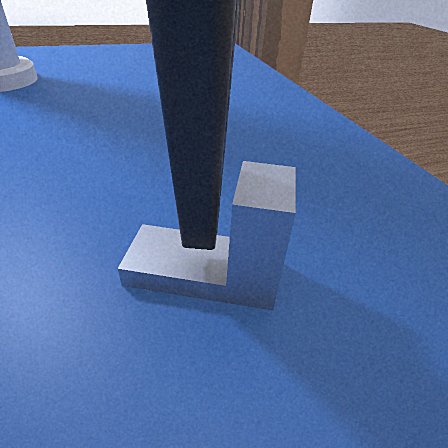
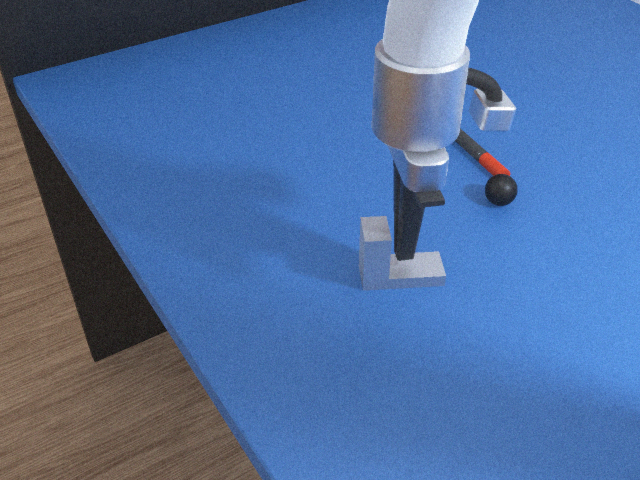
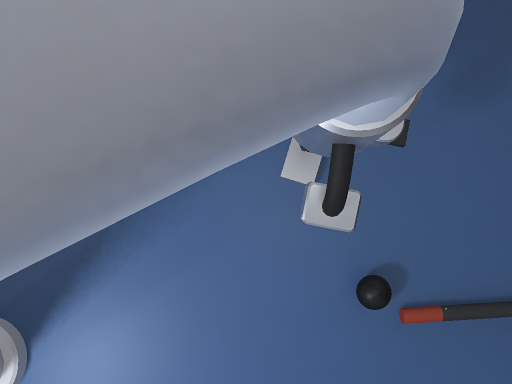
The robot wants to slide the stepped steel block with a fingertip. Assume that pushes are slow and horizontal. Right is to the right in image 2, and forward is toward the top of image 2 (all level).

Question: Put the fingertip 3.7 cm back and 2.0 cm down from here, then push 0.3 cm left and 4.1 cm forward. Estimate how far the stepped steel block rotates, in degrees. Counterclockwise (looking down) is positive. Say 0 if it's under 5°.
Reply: 44
